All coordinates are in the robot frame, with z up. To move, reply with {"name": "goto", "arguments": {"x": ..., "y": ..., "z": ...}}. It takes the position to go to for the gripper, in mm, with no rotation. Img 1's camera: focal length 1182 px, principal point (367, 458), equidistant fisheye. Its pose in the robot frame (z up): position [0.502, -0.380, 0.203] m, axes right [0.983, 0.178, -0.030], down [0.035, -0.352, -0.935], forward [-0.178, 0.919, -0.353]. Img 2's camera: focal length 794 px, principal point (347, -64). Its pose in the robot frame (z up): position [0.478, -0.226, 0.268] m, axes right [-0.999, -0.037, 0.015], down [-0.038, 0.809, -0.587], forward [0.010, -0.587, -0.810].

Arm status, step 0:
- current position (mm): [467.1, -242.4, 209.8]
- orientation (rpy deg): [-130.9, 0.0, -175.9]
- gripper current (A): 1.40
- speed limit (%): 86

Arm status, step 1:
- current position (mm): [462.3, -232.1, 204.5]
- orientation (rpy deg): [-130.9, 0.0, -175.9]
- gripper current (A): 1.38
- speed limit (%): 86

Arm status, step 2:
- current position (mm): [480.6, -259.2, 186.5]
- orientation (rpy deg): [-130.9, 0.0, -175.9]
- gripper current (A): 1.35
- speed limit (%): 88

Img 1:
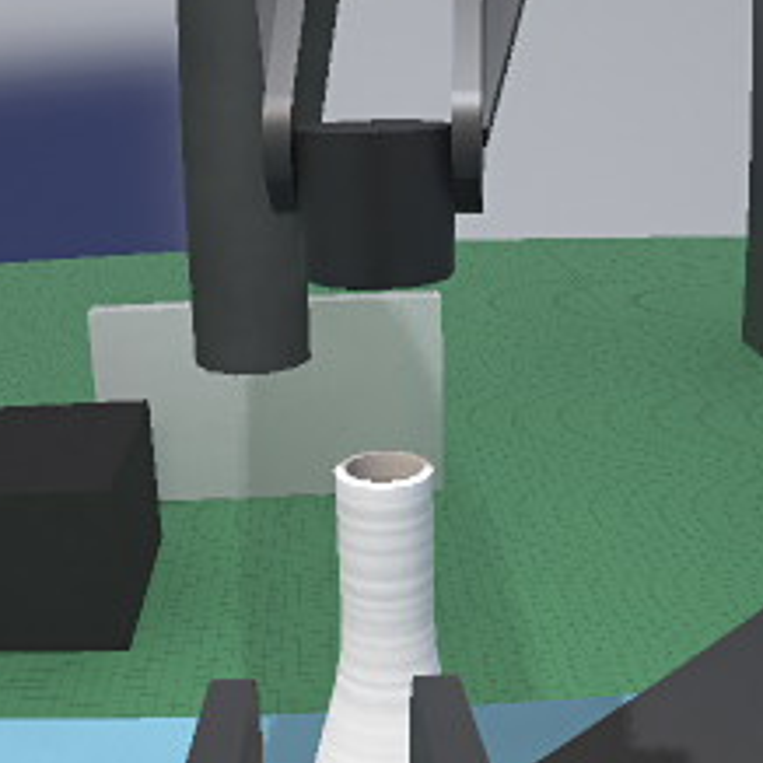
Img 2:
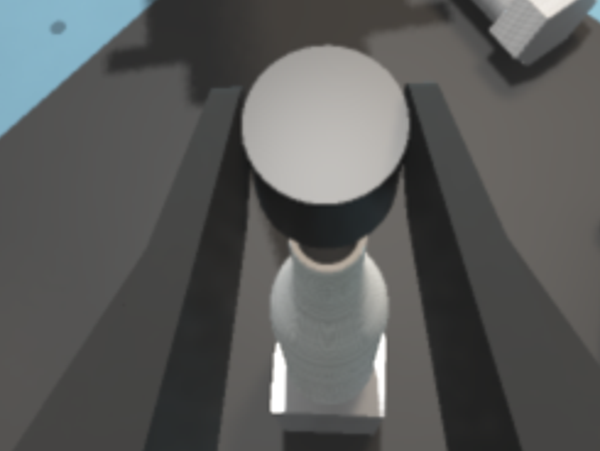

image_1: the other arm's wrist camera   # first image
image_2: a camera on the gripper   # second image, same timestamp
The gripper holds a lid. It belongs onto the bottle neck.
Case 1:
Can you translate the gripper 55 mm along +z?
{"name": "goto", "arguments": {"x": 480.6, "y": -259.2, "z": 241.5}}
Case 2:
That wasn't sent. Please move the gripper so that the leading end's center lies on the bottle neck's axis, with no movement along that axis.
{"name": "goto", "arguments": {"x": 480.6, "y": -259.2, "z": 186.5}}
